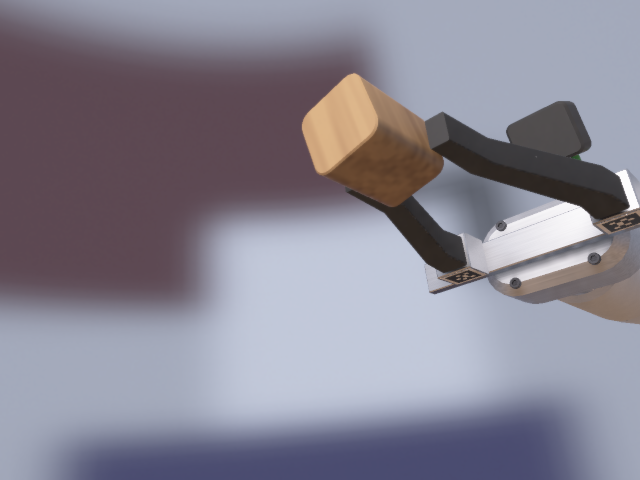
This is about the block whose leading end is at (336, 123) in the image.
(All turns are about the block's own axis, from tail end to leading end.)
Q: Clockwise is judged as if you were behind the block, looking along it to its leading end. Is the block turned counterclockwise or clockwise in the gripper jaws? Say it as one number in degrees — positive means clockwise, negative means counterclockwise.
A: 13

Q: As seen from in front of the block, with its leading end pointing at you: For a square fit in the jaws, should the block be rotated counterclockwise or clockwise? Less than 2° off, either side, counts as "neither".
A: clockwise

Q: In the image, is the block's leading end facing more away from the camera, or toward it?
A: toward
